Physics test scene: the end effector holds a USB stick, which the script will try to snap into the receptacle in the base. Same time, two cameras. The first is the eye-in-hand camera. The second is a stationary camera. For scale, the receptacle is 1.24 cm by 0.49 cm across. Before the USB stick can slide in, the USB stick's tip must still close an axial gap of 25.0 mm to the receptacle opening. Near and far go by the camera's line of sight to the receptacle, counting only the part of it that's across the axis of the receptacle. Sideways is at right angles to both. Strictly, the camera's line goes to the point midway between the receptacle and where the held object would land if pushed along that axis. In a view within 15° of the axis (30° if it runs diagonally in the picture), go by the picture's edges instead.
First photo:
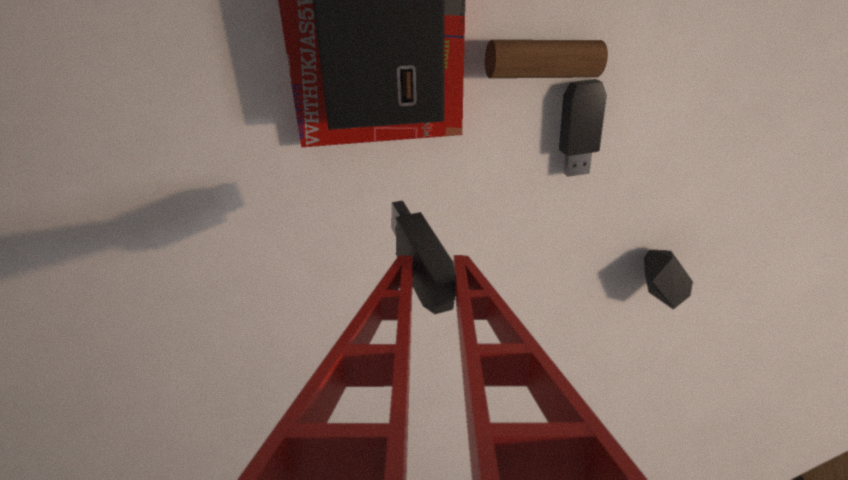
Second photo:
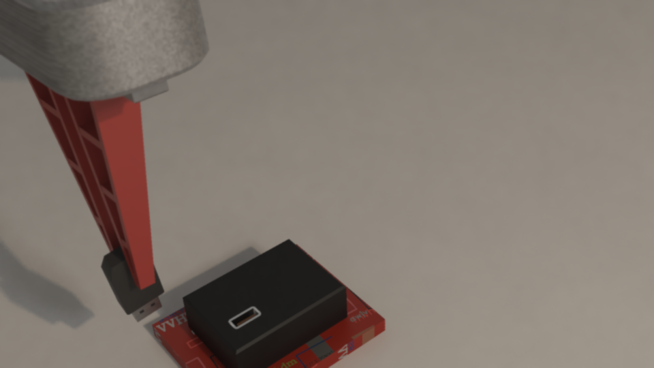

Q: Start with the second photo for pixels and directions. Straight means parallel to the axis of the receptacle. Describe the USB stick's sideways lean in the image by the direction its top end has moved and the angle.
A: Left, 4°
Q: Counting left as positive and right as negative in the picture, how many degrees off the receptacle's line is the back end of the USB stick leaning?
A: 4°
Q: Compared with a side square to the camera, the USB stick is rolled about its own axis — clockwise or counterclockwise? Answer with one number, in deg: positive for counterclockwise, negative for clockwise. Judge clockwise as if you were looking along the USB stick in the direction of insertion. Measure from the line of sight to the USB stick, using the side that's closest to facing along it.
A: 10
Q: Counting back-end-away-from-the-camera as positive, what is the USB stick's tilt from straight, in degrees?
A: -14 degrees
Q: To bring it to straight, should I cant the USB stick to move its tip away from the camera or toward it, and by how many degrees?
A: Tip toward the camera, 14°
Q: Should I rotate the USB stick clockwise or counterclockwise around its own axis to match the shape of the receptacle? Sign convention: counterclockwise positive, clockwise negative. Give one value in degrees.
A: 2
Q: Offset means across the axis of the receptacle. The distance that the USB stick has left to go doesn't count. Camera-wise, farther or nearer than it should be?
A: Nearer
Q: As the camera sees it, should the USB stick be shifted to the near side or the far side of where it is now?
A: the far side
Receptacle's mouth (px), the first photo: (406, 86)
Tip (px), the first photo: (396, 214)
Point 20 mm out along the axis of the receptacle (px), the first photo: (415, 99)
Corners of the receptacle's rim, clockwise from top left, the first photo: (399, 69), (412, 68), (413, 102), (401, 103)
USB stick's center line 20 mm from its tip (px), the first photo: (416, 247)
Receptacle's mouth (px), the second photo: (244, 317)
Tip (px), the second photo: (147, 311)
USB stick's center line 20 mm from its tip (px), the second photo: (136, 286)
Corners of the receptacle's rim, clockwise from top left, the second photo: (230, 321), (253, 308), (259, 314), (236, 327)
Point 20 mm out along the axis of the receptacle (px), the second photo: (240, 286)
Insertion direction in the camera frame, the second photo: [0.04, 0.78, 0.62]
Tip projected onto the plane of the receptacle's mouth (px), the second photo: (157, 350)
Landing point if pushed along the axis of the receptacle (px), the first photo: (388, 187)
